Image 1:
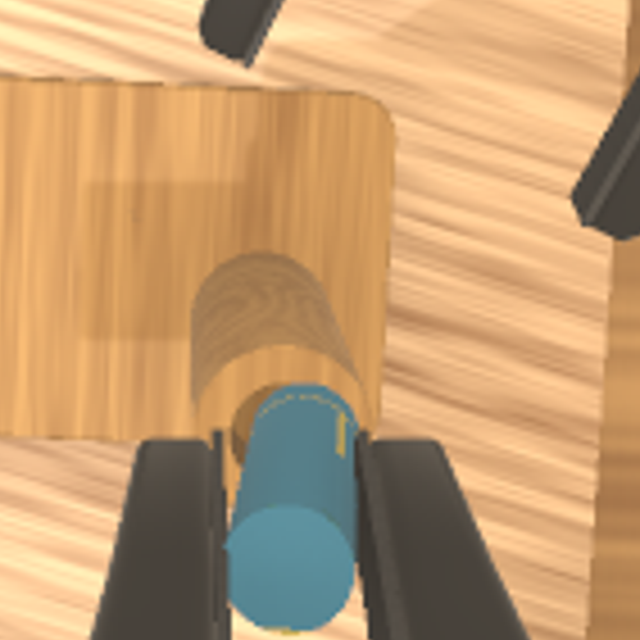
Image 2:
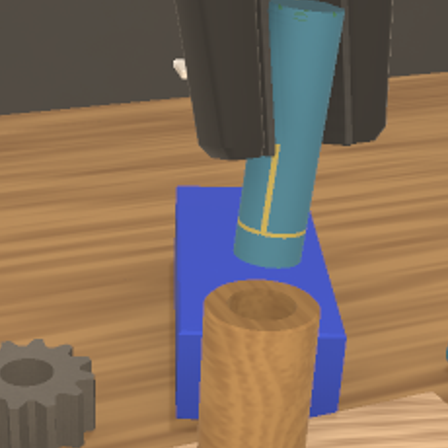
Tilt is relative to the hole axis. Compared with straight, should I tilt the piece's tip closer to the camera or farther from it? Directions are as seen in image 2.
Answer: Farther from the camera.

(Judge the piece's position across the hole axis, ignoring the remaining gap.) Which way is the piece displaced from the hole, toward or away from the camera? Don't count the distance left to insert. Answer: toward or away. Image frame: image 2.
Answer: toward

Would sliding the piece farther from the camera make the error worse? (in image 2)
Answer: No

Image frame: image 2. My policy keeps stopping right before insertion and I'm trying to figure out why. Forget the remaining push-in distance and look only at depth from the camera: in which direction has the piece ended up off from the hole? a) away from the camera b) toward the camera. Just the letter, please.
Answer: b

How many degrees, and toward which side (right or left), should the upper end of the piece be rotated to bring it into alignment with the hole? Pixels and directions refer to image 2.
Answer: 4° to the left

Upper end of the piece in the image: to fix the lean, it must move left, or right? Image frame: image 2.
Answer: left
